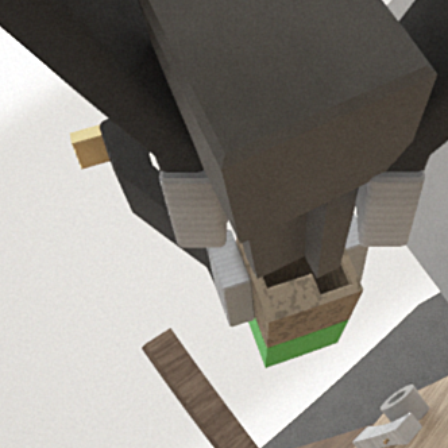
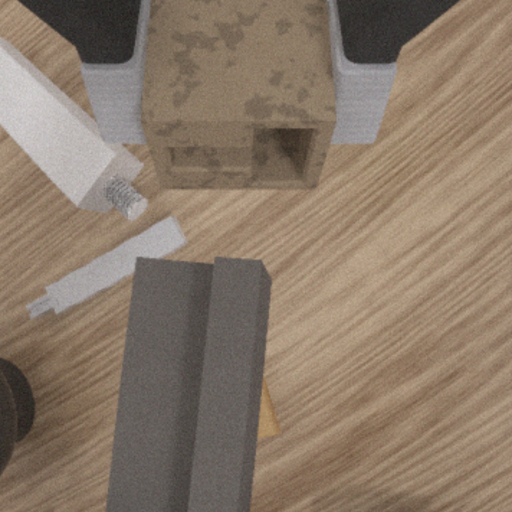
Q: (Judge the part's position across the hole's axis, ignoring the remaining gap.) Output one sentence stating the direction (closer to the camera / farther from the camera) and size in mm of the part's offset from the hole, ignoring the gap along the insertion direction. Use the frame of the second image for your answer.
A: The part is 2.4 mm farther from the camera.

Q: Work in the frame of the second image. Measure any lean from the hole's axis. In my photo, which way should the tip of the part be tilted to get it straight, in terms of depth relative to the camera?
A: Away from the camera

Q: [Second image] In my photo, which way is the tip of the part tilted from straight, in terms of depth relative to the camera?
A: Toward the camera

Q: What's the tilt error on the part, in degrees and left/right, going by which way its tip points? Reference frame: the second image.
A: 5° right

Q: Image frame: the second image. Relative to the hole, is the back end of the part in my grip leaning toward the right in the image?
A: No

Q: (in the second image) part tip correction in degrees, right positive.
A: -5

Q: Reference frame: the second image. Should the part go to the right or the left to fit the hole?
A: It should go to the right.
